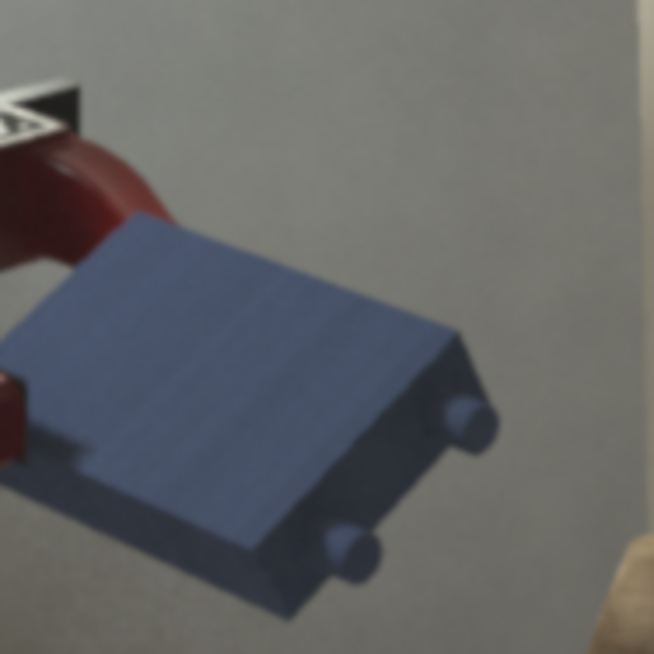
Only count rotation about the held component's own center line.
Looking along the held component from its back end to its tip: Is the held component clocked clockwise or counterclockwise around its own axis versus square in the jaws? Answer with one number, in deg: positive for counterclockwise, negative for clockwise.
-28
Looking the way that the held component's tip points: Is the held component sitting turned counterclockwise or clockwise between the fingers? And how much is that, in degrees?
28 deg clockwise
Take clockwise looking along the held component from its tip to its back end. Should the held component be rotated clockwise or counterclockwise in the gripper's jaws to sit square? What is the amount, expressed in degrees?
28 deg clockwise
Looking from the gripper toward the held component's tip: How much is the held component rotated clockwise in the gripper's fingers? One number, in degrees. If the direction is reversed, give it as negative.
+28
